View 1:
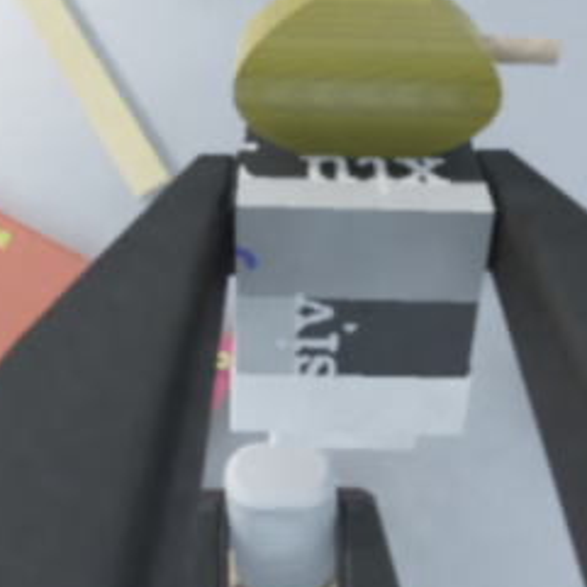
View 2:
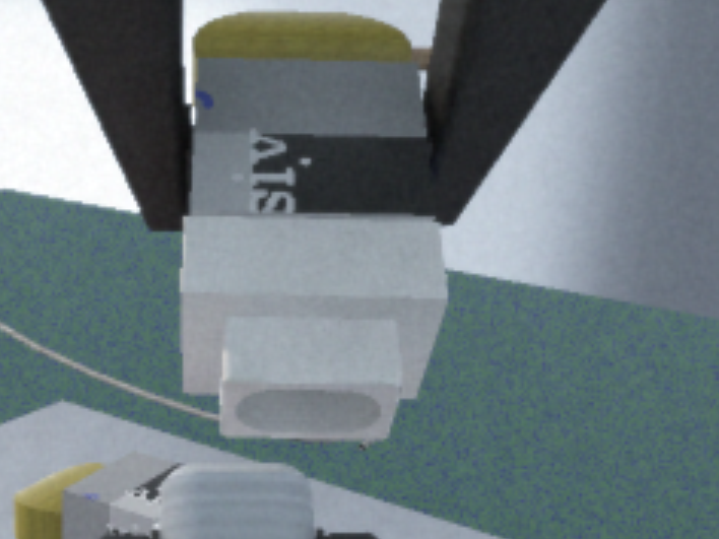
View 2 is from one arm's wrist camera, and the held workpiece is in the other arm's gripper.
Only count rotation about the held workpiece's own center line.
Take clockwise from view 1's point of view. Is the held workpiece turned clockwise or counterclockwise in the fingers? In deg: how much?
0°
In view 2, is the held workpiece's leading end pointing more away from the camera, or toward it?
toward
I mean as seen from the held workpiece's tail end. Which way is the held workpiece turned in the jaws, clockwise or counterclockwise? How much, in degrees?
0°
